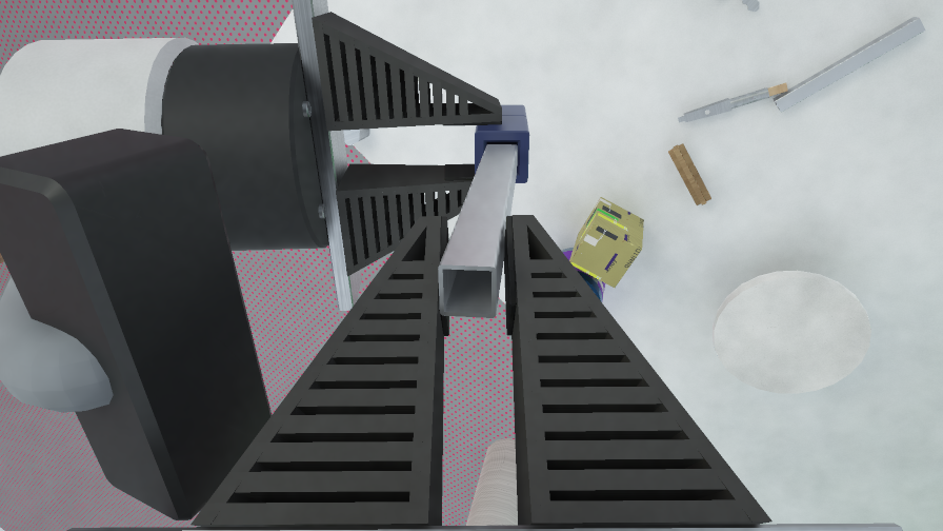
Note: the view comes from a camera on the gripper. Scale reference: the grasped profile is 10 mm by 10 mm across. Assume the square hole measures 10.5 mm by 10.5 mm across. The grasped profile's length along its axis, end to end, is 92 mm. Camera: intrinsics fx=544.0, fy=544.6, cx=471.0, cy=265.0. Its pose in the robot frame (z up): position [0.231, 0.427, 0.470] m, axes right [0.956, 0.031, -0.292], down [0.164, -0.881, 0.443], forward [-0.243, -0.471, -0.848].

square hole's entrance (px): (501, 158)
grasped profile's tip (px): (501, 159)
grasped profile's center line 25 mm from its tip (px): (496, 181)
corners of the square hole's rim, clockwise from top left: (485, 142), (518, 142), (517, 173), (485, 173)
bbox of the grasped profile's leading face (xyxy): [486, 144, 517, 175]
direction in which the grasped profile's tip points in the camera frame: [0.11, -0.42, 0.90]
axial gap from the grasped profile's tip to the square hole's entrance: 2.0 mm
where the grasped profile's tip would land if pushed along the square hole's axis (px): (501, 158)
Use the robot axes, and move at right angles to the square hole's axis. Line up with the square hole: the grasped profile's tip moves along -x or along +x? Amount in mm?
0.0 mm
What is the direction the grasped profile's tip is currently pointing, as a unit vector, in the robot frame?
[-0.18, -0.05, -0.98]
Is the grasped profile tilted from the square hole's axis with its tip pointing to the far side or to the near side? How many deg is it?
3° to the far side
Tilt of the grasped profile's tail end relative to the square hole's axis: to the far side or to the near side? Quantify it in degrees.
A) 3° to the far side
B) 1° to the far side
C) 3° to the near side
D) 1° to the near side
C
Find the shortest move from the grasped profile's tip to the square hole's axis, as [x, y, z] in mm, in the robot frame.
[0.0, 0.0, 0.0]
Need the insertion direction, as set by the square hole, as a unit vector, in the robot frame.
[-0.24, 0.00, -0.97]
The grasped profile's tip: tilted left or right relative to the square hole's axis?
right
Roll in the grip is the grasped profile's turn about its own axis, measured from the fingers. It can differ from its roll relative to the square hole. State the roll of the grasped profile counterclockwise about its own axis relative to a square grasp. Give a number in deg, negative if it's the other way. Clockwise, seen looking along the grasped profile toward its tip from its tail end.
0
